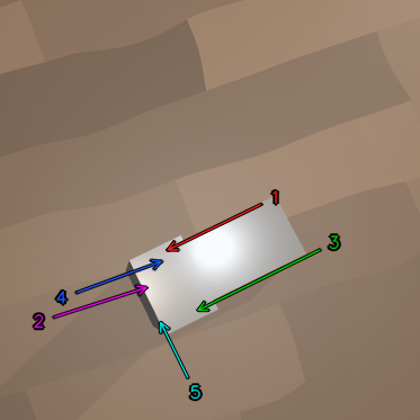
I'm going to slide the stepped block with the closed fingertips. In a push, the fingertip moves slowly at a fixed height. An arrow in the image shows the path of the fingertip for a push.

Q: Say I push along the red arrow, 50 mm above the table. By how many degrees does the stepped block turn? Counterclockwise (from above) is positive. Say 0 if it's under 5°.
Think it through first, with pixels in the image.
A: The push goes from (261, 204) to (168, 249).
In the image, it goes mostly left.
The center of mass is at (194, 271). Projected to the push's height, it's at (209, 266).
The push's line passes above the center of mass.
Pushing left, above the center of mass, turns it counterclockwise.
Answer: 14
